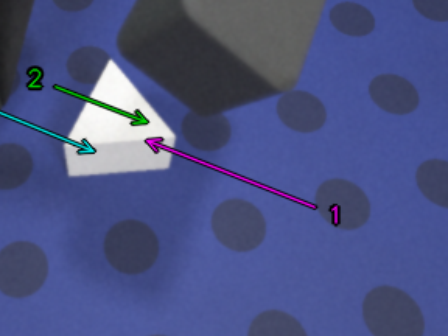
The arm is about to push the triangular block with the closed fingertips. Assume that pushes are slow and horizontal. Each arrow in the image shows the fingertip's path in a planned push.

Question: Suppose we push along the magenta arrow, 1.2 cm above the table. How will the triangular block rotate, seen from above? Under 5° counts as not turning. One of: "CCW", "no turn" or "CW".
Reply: no turn
